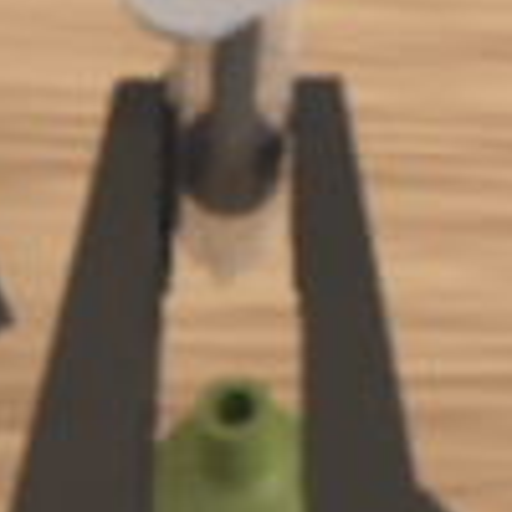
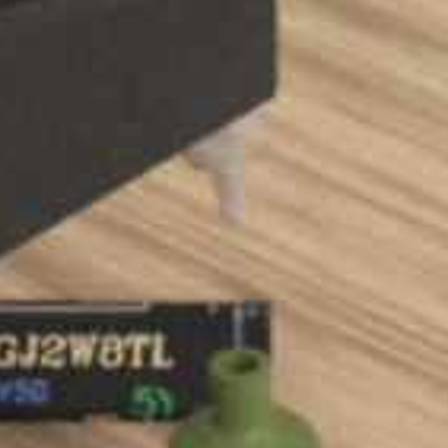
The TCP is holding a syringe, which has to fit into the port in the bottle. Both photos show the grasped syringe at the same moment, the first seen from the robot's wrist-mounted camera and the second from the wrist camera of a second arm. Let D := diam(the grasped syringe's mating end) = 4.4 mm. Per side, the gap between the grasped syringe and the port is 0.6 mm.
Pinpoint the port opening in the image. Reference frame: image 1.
[234, 407]
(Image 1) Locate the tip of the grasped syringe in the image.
[224, 273]
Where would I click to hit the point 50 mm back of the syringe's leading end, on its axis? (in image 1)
[236, 29]
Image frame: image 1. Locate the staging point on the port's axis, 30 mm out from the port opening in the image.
[226, 241]
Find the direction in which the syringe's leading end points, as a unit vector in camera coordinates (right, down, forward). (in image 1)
[-0.08, 0.59, 0.80]
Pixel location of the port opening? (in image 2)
[240, 364]
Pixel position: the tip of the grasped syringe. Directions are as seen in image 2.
[233, 214]
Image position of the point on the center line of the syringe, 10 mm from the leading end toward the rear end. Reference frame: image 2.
[223, 155]
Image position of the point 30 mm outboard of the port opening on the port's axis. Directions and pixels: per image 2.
[233, 178]
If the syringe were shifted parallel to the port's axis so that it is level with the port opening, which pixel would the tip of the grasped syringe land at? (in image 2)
[239, 362]
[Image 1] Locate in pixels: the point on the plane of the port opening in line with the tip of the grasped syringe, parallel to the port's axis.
[231, 405]
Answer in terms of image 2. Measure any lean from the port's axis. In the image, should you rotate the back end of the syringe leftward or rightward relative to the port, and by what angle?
Rightward, 6.4°
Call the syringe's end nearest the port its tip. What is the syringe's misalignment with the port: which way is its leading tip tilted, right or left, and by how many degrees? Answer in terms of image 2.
Right, 6.4 degrees
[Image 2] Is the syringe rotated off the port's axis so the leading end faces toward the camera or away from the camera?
away
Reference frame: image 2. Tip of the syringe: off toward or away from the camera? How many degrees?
Away, 13.9°
